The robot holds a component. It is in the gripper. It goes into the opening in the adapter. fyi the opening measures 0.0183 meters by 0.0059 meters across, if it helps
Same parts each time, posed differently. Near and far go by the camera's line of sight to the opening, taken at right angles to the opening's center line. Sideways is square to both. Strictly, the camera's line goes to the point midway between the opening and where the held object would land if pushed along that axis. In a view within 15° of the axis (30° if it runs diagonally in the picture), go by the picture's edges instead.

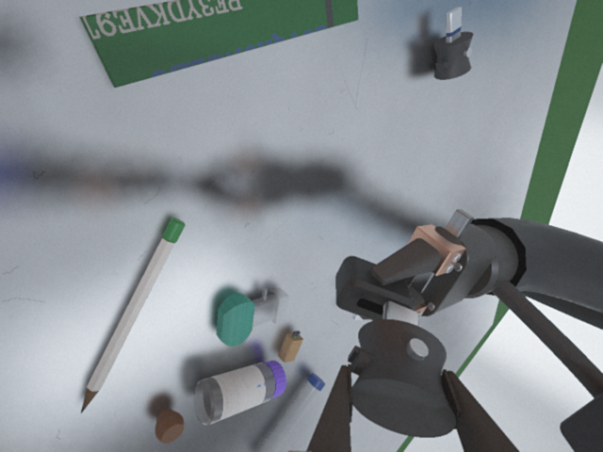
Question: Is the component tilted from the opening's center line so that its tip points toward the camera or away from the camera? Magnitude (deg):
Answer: toward, 1 degree

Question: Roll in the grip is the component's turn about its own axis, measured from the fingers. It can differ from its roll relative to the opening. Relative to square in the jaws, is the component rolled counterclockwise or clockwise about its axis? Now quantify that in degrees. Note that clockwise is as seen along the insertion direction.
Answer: clockwise, 19 degrees
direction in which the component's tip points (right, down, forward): [0.24, -0.48, 0.84]

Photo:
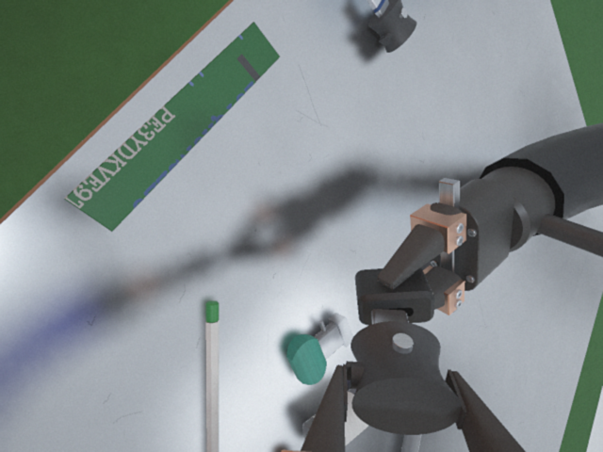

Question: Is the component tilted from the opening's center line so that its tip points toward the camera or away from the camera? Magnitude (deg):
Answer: away, 2 degrees

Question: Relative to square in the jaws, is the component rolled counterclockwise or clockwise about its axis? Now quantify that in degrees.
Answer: 0 degrees
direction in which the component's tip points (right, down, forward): [0.10, -0.41, 0.91]

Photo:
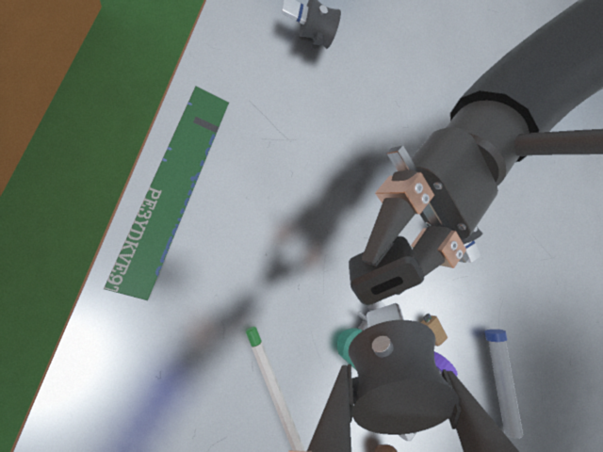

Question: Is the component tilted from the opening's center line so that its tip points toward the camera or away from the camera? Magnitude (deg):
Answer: 0 degrees

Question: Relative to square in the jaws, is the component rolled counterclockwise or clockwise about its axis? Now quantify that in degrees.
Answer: counterclockwise, 28 degrees
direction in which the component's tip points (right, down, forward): [0.06, -0.45, 0.89]

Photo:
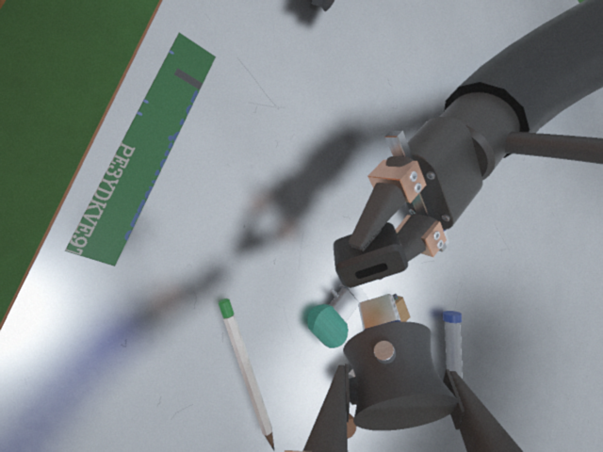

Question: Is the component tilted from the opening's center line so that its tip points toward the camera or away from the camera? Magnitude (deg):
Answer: toward, 7 degrees

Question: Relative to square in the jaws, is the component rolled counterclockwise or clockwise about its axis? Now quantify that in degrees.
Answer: counterclockwise, 22 degrees
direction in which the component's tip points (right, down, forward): [-0.05, -0.62, 0.78]

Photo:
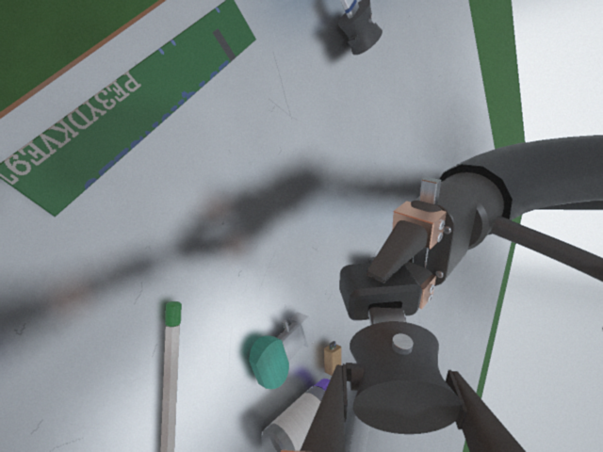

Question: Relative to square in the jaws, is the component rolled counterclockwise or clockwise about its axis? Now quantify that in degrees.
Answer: 0 degrees
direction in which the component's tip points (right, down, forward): [0.07, -0.43, 0.90]
